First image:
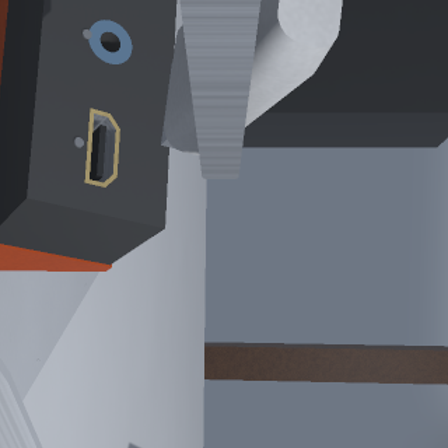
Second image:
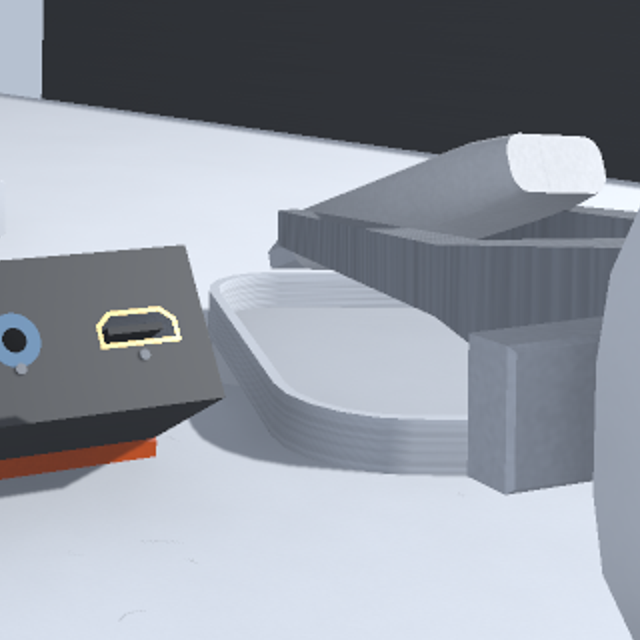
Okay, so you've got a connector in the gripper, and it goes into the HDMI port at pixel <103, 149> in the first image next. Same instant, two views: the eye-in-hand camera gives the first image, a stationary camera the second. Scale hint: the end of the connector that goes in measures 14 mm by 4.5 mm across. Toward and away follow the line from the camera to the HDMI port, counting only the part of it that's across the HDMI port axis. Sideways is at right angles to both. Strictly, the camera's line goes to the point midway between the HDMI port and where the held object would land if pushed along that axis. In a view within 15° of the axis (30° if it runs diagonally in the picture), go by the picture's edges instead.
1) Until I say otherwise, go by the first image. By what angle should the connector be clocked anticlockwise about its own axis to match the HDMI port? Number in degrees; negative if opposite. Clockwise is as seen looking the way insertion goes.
2
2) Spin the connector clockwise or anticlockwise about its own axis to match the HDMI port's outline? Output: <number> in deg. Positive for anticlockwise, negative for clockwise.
2
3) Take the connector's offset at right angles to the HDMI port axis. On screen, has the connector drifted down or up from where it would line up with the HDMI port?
Down
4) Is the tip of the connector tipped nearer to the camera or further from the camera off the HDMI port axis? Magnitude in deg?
11° further
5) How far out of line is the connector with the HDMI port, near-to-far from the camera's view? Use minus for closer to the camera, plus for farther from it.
-8.8 mm
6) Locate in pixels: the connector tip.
x=179, y=107
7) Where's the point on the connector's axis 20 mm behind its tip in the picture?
x=222, y=63
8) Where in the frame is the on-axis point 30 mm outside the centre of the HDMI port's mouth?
x=167, y=87
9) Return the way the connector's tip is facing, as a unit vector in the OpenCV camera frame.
[-0.35, 0.08, 0.93]
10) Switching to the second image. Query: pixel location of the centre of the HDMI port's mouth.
x=137, y=326
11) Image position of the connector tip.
x=302, y=254
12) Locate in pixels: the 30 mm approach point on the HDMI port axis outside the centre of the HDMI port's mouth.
x=216, y=268
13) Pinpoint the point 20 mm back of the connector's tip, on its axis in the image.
x=393, y=222
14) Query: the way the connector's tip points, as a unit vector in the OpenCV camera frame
[-0.47, 0.23, 0.85]
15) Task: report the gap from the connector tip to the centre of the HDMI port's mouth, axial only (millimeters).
40.5
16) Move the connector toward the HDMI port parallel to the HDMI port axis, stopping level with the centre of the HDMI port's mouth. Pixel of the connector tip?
x=185, y=335
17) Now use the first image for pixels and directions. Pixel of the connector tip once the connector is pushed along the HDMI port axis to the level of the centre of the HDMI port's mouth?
x=88, y=188
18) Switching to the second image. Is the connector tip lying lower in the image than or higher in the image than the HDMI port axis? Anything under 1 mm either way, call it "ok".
Lower
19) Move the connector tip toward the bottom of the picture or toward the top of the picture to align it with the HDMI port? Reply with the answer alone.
Up
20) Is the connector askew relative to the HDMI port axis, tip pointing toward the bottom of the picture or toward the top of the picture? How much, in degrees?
10° up
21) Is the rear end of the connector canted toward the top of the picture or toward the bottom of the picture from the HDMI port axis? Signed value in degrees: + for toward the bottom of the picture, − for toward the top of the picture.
10
